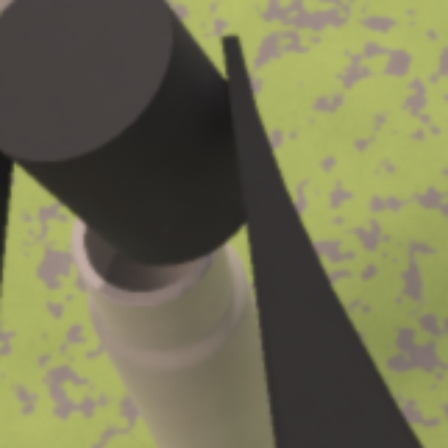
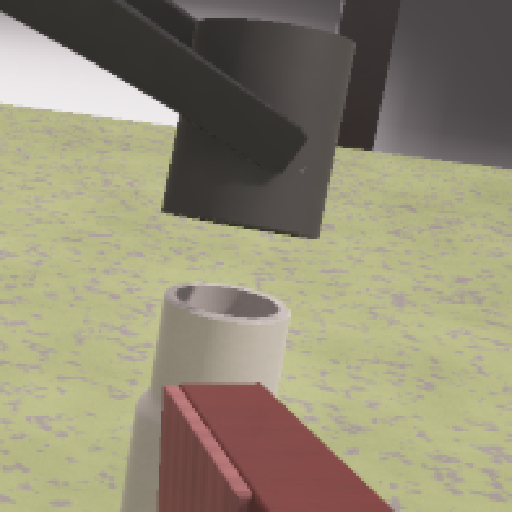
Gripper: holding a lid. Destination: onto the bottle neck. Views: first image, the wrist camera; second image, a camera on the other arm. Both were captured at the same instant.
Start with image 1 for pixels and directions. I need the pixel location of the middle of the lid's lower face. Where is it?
x=177, y=176
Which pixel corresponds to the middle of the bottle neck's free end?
x=144, y=234
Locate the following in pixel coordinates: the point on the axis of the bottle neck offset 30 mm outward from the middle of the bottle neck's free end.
x=101, y=124
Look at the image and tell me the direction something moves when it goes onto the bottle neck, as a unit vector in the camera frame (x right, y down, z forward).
[0.18, 0.51, 0.84]
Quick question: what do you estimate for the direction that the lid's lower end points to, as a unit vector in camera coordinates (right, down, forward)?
[0.42, 0.46, 0.78]
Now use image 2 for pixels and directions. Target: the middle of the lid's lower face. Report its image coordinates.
x=238, y=225
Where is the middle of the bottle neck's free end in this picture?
x=227, y=300
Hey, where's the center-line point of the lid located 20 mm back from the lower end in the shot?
x=262, y=99
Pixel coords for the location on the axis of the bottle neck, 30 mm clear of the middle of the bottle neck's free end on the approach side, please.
x=256, y=120
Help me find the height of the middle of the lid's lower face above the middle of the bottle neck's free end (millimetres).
14
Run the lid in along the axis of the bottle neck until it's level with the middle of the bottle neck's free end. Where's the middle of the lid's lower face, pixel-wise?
x=224, y=312
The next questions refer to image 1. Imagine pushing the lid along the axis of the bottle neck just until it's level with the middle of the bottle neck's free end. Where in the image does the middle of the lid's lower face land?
x=192, y=225
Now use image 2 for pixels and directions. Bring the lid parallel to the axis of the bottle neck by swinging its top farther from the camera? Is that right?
no
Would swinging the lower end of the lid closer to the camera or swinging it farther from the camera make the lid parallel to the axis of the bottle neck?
farther
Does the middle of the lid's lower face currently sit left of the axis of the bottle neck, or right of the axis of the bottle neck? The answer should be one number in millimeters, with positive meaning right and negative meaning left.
0
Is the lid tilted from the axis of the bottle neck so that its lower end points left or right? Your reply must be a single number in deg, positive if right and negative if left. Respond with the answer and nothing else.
-1
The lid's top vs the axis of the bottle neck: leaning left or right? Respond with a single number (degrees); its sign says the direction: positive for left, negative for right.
-1
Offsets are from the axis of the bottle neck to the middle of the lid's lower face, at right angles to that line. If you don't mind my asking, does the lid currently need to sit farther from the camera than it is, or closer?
farther
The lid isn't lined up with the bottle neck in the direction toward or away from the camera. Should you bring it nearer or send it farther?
Farther
